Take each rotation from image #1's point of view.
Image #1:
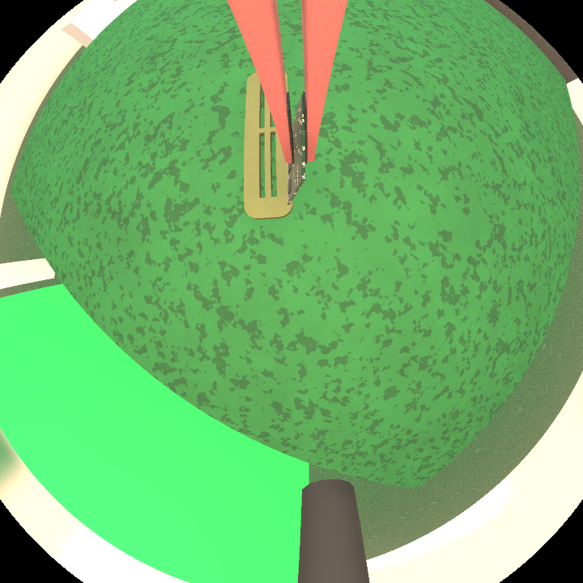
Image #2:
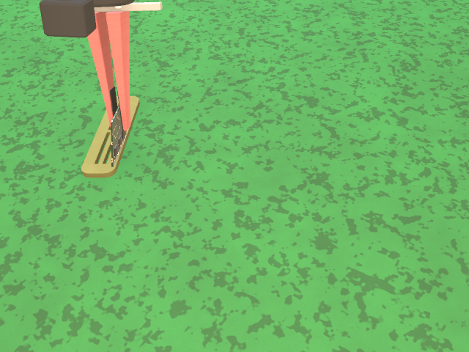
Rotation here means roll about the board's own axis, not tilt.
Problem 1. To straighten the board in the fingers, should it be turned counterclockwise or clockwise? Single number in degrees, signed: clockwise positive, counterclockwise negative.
-3
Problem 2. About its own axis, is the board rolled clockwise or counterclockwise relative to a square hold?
clockwise
